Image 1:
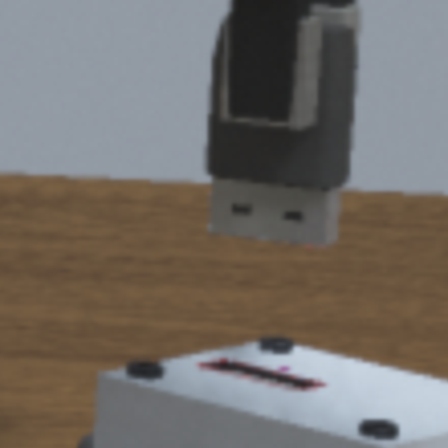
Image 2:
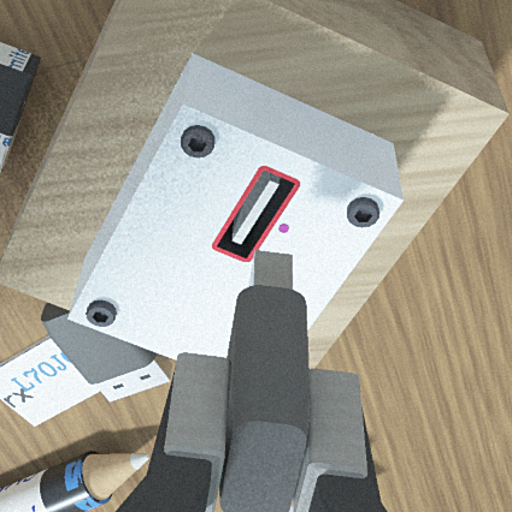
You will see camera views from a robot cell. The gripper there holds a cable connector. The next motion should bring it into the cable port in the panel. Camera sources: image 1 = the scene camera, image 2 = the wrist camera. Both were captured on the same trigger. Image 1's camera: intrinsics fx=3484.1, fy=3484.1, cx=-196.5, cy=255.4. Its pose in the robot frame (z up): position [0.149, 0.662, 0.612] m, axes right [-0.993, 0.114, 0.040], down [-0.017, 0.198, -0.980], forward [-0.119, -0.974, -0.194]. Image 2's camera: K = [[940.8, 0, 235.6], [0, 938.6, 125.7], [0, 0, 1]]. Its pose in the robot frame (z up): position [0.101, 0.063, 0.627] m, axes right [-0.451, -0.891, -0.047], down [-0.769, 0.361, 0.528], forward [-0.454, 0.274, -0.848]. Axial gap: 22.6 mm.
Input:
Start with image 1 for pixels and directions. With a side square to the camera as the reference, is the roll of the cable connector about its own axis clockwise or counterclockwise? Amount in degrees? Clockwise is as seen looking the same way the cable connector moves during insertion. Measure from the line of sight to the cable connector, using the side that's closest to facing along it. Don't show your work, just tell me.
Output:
Clockwise, 19°
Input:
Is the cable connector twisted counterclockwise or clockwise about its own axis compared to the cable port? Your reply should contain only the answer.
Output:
Counterclockwise
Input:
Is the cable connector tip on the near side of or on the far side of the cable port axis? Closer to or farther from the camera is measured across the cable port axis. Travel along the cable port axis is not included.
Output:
Far side
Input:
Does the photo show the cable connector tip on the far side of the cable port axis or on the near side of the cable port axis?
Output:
Far side
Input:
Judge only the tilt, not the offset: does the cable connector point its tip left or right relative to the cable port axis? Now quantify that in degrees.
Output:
0°
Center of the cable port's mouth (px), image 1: (260, 374)
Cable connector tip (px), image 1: (272, 237)
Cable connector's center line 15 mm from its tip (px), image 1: (278, 147)
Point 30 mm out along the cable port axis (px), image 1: (273, 196)
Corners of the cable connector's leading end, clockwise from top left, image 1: (207, 233), (221, 227), (337, 242), (324, 248)
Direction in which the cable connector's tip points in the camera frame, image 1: [-0.04, 0.98, 0.19]
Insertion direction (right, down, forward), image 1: [-0.04, 0.98, 0.19]
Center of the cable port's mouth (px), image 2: (254, 215)
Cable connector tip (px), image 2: (265, 296)
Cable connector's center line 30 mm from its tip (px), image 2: (262, 440)
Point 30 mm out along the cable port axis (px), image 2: (249, 327)
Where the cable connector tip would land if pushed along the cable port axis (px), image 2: (267, 215)
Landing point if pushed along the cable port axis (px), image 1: (263, 371)
